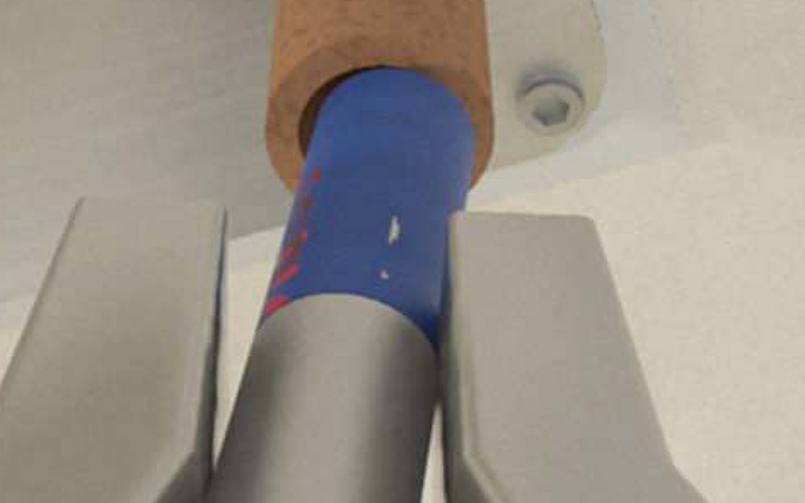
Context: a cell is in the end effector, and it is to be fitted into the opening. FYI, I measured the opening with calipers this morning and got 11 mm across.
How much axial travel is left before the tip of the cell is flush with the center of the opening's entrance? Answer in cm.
0.2 cm

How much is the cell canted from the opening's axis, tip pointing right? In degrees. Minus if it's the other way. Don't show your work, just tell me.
7

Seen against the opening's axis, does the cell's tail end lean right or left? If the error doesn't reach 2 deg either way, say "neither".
left

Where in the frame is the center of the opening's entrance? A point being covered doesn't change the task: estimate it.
[379, 135]

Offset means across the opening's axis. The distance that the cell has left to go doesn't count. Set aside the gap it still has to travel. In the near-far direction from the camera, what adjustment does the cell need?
Move it farther from the camera.

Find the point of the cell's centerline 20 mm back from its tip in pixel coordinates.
[356, 317]

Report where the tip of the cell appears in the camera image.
[395, 137]

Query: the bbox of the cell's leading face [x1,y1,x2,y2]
[319, 69, 472, 201]

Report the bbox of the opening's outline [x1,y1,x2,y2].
[297, 65, 461, 201]

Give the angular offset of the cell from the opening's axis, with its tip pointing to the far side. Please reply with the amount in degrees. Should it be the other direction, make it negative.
3

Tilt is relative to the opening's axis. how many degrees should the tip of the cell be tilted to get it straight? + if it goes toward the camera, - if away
+3°

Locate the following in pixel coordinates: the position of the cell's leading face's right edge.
[472, 142]

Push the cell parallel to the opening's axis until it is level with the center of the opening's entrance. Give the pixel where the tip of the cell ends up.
[395, 122]

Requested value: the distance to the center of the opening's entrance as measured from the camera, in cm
11.8 cm

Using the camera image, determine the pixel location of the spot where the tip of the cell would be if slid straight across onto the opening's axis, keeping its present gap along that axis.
[379, 150]

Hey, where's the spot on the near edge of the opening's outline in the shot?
[379, 65]
